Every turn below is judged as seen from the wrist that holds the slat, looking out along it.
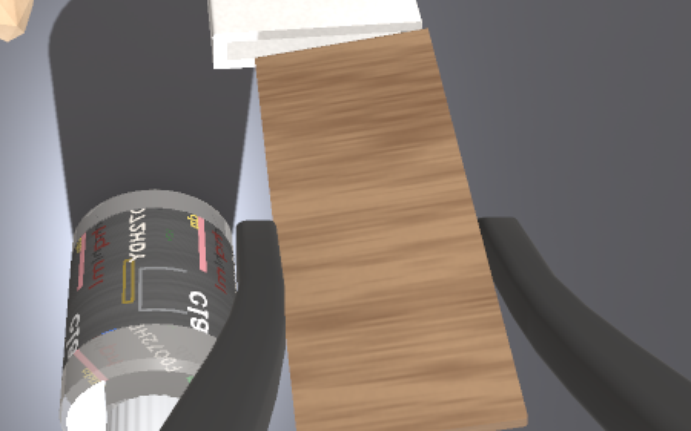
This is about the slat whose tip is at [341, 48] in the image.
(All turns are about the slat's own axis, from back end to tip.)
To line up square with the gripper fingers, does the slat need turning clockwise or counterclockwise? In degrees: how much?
Clockwise, 10.5°
